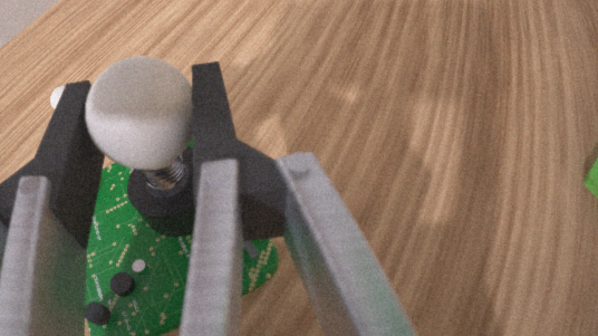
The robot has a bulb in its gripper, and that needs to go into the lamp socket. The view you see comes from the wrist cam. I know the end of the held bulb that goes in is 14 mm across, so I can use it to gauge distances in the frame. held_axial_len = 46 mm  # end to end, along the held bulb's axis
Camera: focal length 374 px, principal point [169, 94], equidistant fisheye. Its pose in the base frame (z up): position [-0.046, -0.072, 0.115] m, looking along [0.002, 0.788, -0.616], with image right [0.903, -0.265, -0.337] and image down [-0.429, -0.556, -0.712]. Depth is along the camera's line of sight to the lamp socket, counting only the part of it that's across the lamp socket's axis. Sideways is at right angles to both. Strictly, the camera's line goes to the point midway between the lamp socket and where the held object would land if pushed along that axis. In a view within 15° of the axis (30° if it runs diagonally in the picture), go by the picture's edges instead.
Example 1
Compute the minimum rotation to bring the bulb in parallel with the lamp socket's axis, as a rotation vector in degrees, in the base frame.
[-9, -7, 0]

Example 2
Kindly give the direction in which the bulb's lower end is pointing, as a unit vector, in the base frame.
[-0.12, 0.16, -0.98]

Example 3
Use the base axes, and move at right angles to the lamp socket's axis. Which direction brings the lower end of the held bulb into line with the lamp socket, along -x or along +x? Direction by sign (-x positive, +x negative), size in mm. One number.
0.3

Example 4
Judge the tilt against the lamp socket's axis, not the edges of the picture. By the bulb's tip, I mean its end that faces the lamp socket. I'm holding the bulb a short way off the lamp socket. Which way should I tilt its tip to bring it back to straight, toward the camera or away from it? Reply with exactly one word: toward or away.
toward

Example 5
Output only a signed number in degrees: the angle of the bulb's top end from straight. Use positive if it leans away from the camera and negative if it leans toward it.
-10

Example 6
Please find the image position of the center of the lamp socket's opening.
[166, 178]

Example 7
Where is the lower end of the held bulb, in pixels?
[164, 172]

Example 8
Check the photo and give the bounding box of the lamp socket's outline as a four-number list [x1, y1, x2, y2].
[145, 159, 188, 197]

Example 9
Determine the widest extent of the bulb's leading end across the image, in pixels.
41 px

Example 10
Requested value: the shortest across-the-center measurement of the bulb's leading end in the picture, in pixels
34 px

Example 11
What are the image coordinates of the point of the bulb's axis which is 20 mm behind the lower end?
[151, 137]

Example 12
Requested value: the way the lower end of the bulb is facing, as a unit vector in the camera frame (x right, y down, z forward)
[0.18, 0.66, 0.73]

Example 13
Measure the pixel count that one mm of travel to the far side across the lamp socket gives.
2.3

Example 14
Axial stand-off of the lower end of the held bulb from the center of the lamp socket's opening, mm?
2.3 mm

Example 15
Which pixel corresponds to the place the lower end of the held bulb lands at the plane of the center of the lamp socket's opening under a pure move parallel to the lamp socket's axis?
[167, 176]

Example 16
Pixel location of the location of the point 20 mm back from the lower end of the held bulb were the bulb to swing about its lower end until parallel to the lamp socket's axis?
[140, 133]
